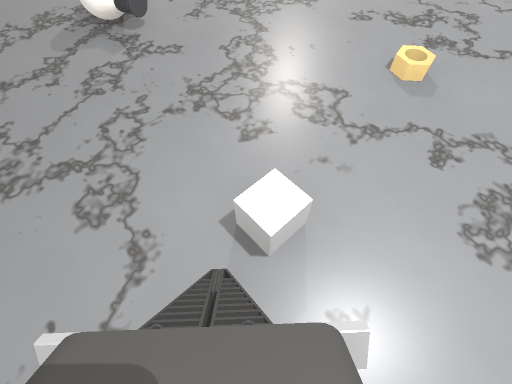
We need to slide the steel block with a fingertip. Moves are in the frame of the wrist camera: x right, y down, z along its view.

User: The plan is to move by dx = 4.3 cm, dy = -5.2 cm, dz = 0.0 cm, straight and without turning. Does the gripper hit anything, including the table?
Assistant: Yes.
